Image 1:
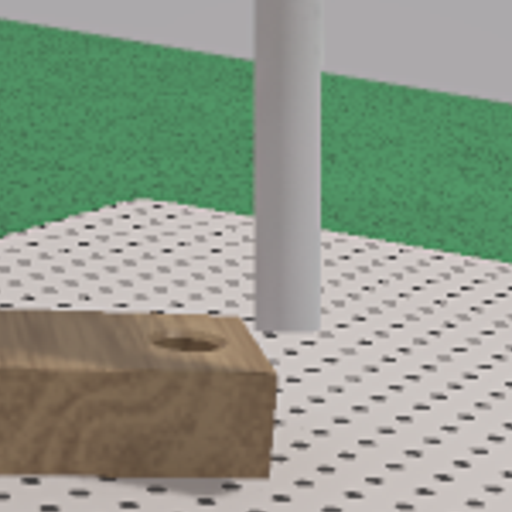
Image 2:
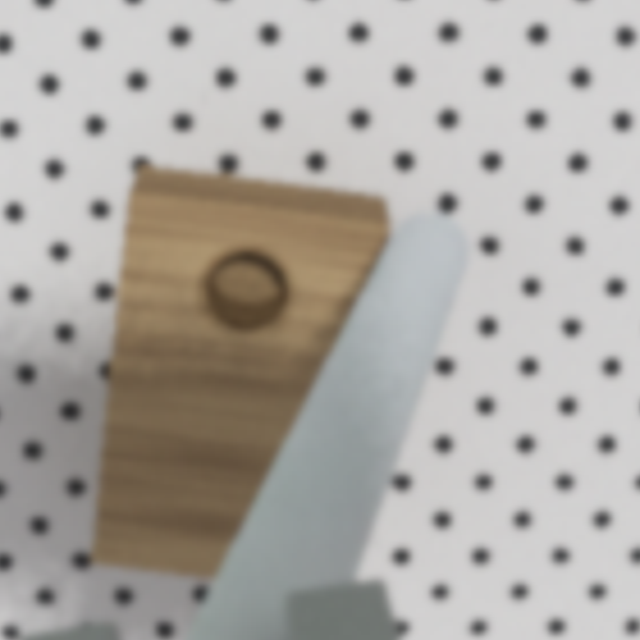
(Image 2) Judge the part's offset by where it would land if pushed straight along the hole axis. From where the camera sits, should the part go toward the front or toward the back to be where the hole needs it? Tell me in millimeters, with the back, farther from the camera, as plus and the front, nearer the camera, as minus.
+7.9 mm

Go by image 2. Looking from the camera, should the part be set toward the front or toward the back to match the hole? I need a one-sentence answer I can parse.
It should be set toward the back.

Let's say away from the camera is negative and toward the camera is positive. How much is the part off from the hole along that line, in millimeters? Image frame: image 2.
+7.9 mm

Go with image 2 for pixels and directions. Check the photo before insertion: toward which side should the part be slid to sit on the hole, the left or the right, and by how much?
The left, 26.3 mm

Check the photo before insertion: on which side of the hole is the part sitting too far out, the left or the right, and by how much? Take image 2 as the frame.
The right, 26.3 mm

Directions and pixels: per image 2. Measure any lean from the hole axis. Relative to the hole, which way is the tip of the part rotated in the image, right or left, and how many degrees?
Right, 10 degrees
